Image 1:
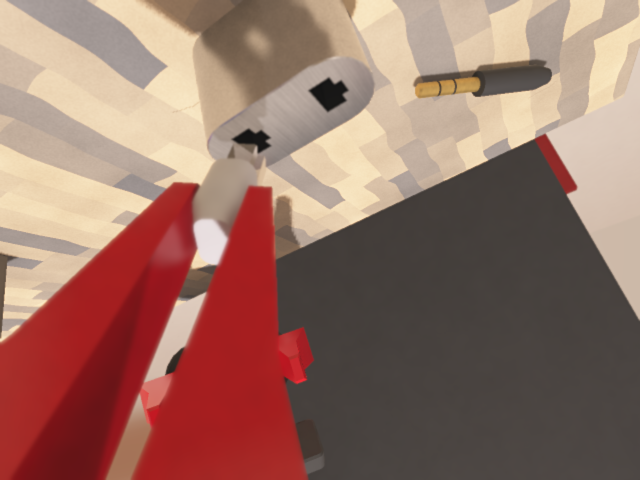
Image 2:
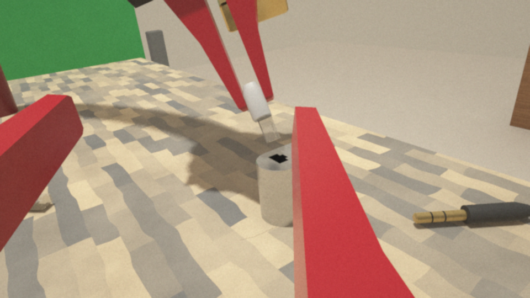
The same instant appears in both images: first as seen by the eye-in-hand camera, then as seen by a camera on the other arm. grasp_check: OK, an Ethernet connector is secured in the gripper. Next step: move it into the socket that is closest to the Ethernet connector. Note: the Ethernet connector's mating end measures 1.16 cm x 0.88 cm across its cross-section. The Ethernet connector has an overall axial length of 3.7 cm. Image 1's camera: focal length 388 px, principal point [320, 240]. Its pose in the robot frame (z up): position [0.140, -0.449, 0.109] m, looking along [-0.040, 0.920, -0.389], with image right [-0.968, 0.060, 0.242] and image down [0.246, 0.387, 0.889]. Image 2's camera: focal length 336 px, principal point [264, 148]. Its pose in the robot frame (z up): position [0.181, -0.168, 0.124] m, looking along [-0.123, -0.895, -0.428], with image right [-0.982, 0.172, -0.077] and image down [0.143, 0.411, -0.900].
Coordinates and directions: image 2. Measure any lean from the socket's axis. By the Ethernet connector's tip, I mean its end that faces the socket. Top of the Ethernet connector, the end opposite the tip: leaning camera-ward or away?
Away
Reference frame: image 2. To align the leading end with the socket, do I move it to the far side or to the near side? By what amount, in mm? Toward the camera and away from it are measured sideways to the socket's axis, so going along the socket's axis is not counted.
4.2 mm to the near side
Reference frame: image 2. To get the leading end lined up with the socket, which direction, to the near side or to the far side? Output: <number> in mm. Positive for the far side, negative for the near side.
-4.2
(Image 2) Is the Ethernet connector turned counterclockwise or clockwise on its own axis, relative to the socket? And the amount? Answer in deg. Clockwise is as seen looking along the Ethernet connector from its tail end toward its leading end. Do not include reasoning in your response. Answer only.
34 degrees clockwise
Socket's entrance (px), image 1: [252, 142]
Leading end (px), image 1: [246, 162]
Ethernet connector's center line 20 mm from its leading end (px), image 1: [232, 199]
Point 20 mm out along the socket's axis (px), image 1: [263, 196]
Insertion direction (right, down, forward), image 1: [-0.24, -0.89, 0.39]
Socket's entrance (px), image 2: [278, 158]
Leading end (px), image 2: [272, 141]
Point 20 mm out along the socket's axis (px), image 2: [276, 128]
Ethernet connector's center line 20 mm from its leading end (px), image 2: [259, 110]
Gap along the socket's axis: 10.2 mm
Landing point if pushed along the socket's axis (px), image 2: [273, 155]
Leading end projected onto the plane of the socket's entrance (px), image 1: [241, 134]
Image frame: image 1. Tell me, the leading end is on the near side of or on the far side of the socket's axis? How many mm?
4.4 mm to the near side
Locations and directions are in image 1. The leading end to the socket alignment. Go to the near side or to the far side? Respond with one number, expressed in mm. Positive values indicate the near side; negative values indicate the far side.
-4.4
